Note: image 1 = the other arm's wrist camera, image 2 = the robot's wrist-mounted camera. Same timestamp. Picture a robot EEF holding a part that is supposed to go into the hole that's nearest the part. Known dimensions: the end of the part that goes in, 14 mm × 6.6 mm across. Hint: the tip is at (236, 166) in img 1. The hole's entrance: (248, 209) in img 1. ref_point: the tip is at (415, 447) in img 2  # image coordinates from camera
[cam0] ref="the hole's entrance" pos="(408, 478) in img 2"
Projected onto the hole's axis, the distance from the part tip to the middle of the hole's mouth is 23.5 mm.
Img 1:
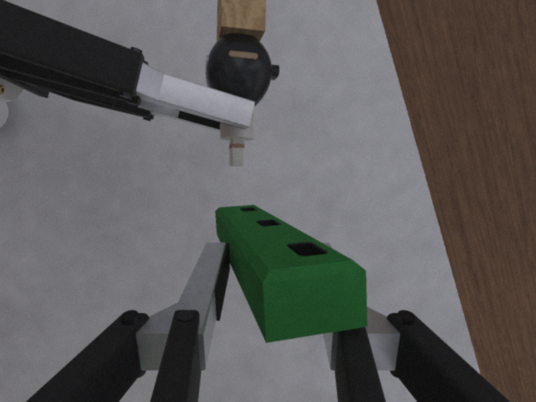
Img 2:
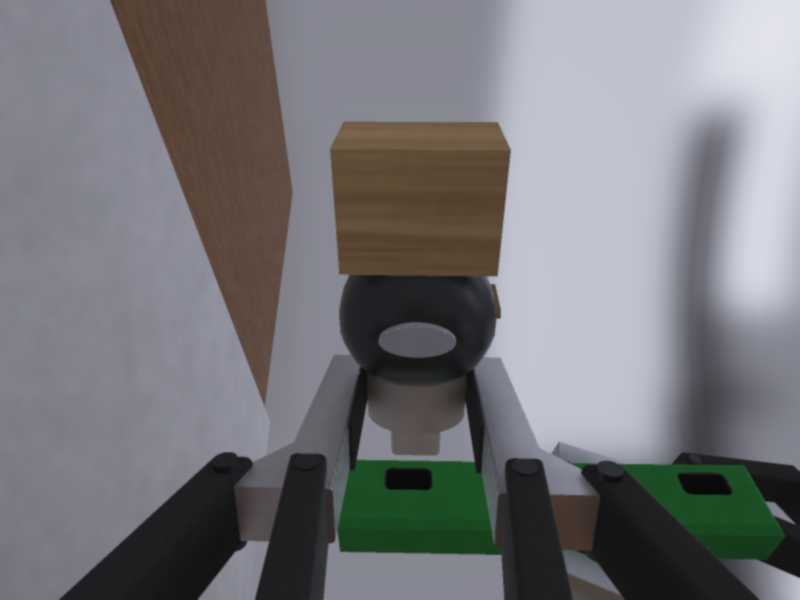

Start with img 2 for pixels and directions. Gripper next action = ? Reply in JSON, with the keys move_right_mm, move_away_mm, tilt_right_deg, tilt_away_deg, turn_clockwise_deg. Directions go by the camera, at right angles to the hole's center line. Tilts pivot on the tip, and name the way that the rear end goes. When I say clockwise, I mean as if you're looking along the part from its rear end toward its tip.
{"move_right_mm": -2.1, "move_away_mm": 5.5, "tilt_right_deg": 0, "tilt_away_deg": -5, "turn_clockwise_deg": -1}
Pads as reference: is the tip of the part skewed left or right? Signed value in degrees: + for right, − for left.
0
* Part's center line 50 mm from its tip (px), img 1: (238, 68)
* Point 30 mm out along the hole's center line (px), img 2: (409, 417)
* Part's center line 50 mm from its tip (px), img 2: (417, 302)
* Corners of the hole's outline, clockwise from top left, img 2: (385, 468), (430, 469), (431, 489), (384, 488)
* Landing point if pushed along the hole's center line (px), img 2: (414, 493)
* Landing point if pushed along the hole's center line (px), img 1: (238, 210)
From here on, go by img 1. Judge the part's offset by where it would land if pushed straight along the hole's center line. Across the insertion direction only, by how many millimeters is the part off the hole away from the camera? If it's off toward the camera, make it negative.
-2.8 mm
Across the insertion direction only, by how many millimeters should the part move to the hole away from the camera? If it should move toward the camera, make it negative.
+2.8 mm
